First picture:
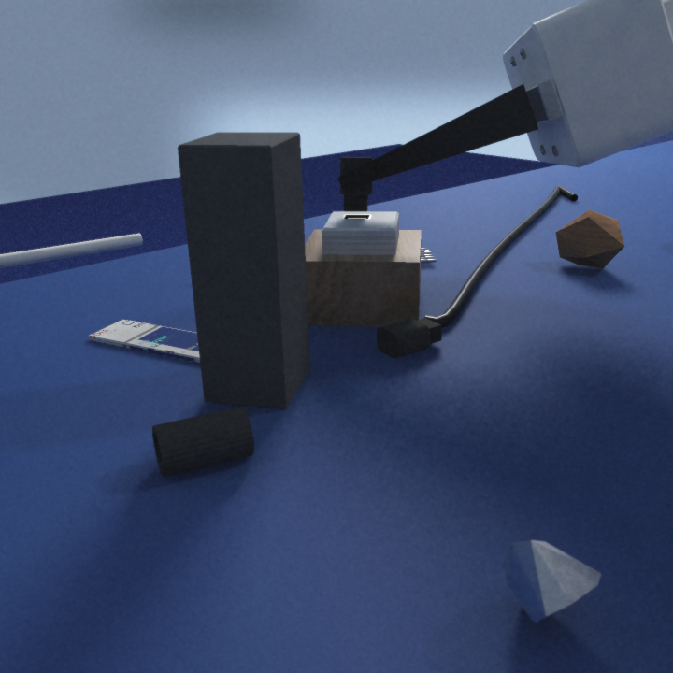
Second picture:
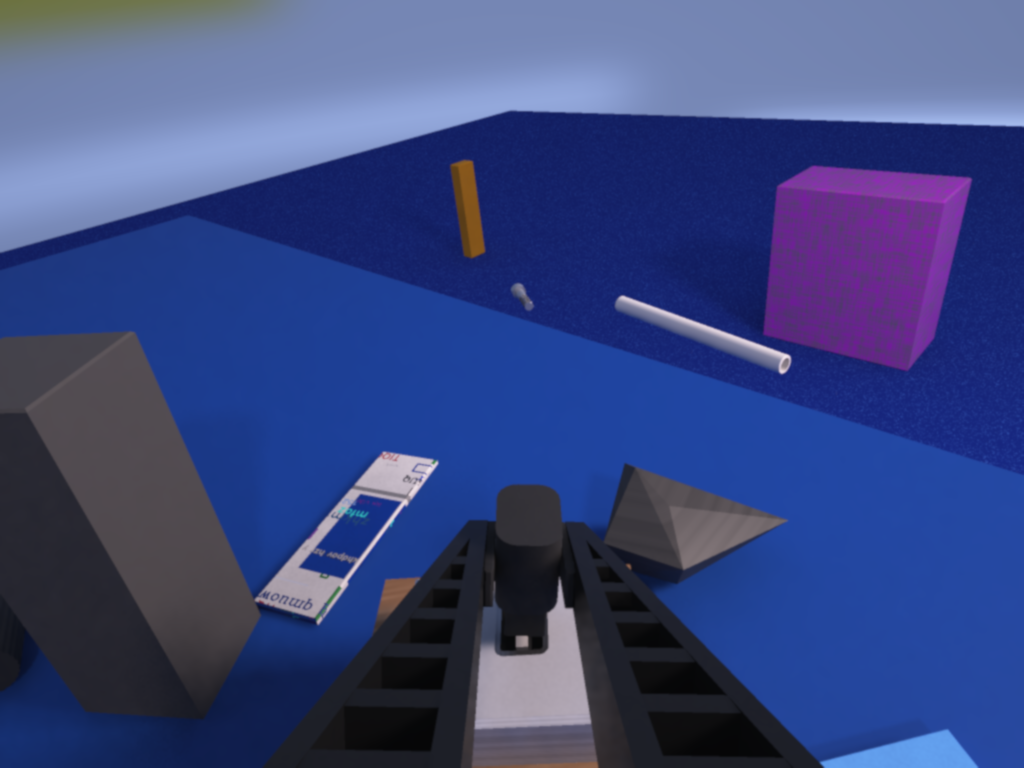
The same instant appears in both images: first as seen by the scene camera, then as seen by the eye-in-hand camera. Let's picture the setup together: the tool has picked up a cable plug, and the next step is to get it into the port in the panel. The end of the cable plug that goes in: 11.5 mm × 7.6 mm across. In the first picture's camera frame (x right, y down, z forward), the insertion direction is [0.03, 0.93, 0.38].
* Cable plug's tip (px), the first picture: (355, 211)
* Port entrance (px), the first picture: (356, 216)
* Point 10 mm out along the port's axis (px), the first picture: (356, 196)
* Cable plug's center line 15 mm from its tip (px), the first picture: (356, 180)
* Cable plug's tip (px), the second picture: (524, 611)
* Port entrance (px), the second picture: (521, 624)
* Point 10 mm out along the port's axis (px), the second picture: (516, 588)
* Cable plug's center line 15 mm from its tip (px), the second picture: (526, 557)
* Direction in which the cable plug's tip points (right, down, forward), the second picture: [-0.02, 0.85, 0.52]
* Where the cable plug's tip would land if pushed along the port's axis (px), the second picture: (525, 621)
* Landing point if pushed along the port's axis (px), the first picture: (355, 216)
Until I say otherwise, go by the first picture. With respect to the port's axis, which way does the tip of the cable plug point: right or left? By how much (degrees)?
2° left
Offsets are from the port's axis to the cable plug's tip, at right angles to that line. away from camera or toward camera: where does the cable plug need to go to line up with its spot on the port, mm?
toward camera, 1 mm
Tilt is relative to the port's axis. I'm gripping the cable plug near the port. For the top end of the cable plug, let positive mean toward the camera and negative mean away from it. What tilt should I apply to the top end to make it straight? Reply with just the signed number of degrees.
7
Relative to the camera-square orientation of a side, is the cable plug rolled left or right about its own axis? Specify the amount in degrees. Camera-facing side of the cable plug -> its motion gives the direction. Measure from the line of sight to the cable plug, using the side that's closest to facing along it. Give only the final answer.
5° left
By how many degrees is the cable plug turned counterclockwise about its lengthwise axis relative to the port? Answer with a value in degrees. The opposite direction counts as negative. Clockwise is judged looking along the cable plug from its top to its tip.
+1
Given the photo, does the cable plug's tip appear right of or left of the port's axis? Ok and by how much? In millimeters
1 mm left
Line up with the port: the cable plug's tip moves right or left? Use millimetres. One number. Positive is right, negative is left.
+1
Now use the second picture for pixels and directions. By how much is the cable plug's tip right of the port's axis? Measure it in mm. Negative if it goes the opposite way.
+1
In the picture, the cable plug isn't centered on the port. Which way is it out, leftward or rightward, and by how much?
Rightward, 1 mm
